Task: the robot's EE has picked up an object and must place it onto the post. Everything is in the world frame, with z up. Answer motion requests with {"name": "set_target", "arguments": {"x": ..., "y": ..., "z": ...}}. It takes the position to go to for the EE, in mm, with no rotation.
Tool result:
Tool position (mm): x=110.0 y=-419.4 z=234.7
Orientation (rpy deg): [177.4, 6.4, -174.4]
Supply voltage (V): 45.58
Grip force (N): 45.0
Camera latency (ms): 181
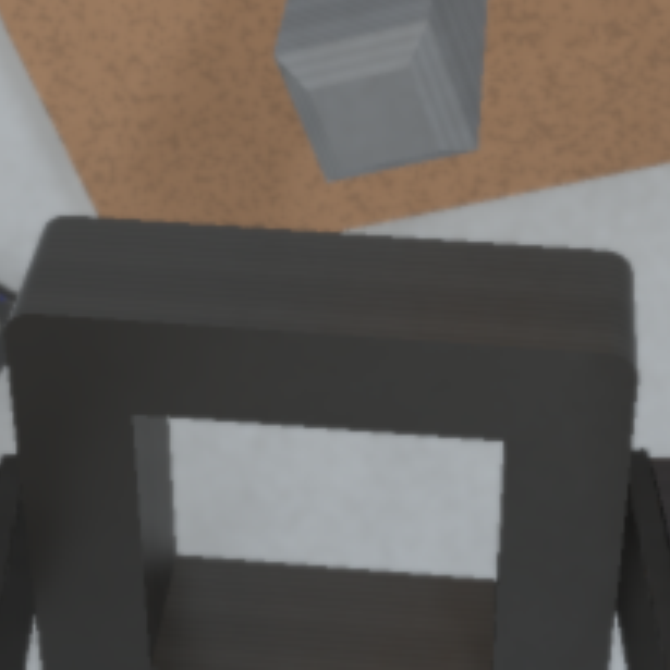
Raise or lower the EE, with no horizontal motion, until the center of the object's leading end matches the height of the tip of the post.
{"name": "set_target", "arguments": {"x": 110.0, "y": -419.4, "z": 206.1}}
